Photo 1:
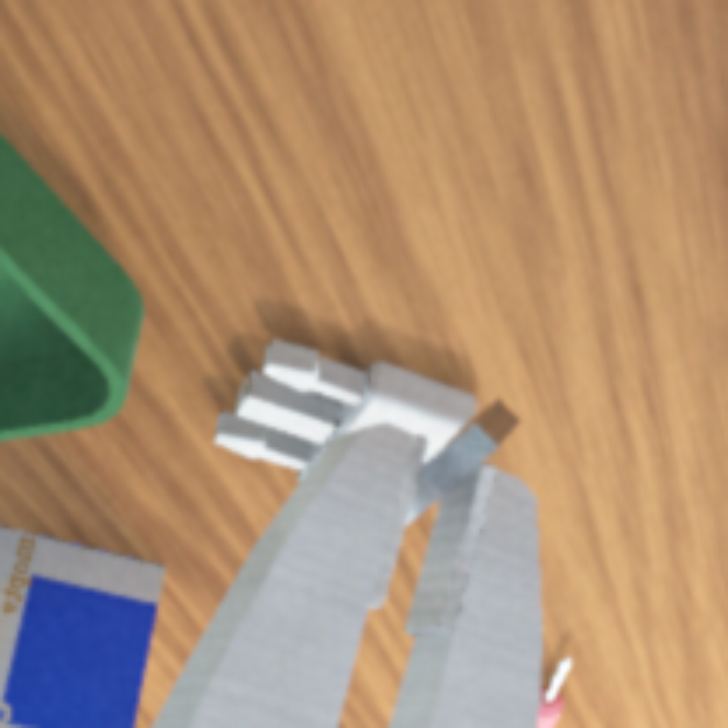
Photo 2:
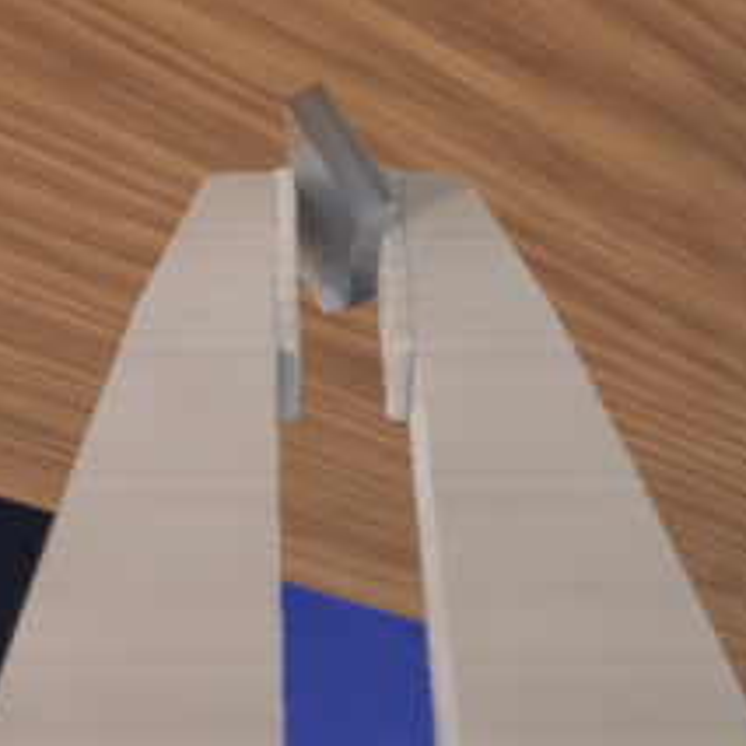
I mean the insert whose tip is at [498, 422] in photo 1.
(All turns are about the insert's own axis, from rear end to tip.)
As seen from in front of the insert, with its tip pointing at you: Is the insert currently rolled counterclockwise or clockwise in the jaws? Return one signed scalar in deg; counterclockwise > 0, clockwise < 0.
-30
